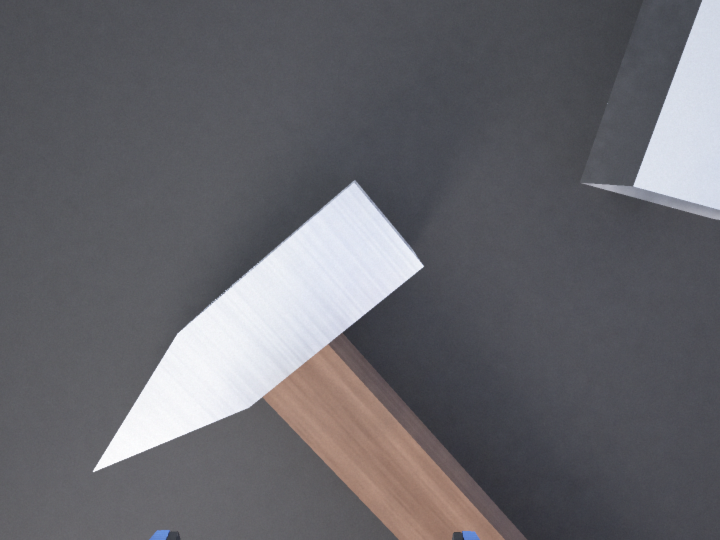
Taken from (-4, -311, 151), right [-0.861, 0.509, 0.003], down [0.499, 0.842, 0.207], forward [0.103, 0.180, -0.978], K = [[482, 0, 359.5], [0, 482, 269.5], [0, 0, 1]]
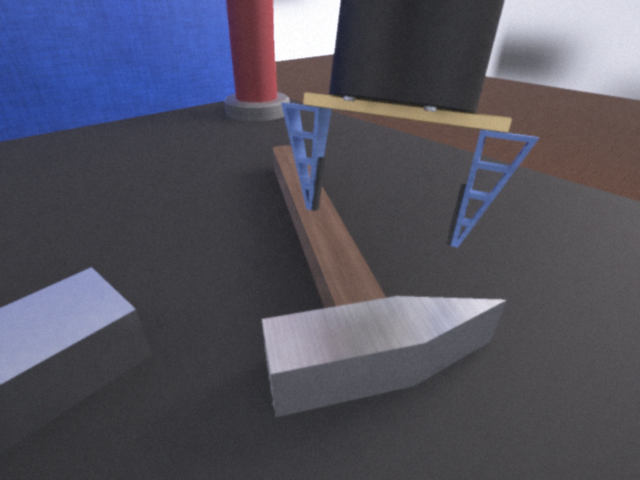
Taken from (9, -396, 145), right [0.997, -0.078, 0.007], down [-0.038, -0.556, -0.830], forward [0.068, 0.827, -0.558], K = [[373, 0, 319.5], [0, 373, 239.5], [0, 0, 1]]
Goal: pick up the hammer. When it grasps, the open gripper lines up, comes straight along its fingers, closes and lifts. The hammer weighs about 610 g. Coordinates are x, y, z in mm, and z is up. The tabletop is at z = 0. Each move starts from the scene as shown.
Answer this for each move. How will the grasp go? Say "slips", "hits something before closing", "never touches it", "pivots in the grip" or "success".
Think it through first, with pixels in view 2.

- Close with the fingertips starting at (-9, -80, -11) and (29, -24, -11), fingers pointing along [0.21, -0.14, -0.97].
Open fingertips: (272, 191) and (310, 166)
Their height above the table: -11 mm
Way in: a finger hits the table at (306, 155).
Answer: hits something before closing

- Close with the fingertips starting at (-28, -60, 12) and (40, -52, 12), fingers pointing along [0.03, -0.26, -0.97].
Open fingertips: (251, 160) and (322, 155)
Their height above the table: 12 mm
Way in: clear.
The fingers overlap it by 10 mm from their tips.
Width at the pads: 25 mm
Once gripped, the pads press on it head-on.
Weight: about 610 g
Center of mass: (357, 322)
That's more twist than the pads can resist.
Answer: pivots in the grip
